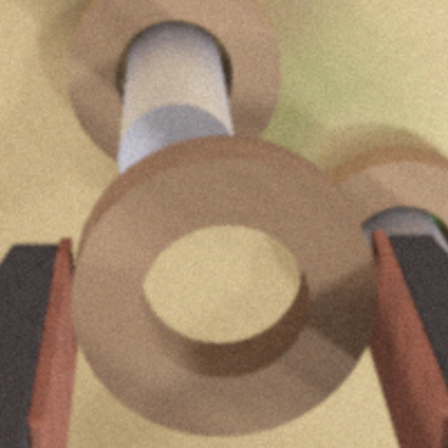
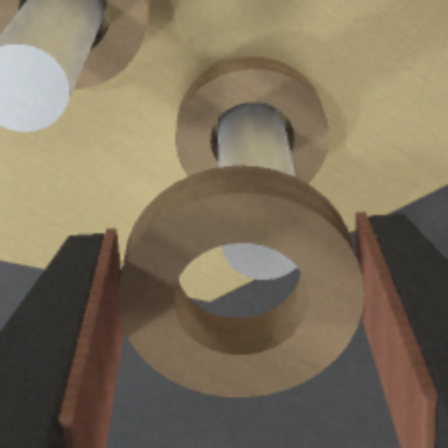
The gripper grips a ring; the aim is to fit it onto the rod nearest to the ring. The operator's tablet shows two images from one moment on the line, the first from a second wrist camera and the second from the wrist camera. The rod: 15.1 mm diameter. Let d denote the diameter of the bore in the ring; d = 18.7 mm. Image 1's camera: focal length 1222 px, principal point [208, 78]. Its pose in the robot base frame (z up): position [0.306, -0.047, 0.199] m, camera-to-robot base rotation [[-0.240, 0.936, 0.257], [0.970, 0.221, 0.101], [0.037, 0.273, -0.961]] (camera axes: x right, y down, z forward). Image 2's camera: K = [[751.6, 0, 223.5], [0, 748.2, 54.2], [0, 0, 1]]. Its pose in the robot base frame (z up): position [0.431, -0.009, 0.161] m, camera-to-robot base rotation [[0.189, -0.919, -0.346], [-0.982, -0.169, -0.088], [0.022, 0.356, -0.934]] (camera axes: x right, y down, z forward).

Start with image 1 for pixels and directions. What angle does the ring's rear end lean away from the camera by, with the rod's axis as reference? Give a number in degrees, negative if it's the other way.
1

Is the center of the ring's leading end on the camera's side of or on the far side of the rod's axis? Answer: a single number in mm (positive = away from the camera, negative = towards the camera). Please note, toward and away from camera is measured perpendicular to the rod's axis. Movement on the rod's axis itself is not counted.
8.2

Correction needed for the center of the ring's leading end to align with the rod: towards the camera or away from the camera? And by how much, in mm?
8.2 mm towards

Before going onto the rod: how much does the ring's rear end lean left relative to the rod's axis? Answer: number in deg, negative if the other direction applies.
0

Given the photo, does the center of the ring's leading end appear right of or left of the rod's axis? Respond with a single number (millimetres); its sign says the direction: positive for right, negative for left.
4.2

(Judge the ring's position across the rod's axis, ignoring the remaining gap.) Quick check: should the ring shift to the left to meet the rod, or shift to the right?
It should shift to the left.

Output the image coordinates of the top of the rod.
[177, 159]

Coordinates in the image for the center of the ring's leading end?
[221, 271]

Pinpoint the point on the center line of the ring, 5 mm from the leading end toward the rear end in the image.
[224, 290]

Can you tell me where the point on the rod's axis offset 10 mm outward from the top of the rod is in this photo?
[179, 188]

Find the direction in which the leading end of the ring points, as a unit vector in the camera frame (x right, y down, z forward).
[-0.05, -0.30, 0.95]

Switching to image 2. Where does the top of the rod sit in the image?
[265, 243]

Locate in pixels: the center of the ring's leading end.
[239, 266]

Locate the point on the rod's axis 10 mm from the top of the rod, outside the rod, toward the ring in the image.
[269, 280]

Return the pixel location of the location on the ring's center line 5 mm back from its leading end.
[240, 287]

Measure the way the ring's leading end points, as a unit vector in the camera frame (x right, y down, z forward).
[-0.01, -0.34, 0.94]

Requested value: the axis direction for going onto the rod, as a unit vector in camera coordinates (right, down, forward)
[-0.02, -0.36, 0.93]

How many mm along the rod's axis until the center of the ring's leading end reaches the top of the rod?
16.5 mm

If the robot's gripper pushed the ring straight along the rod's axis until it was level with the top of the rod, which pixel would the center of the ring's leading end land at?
[235, 205]

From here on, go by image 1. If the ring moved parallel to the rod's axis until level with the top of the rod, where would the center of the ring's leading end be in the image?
[215, 217]
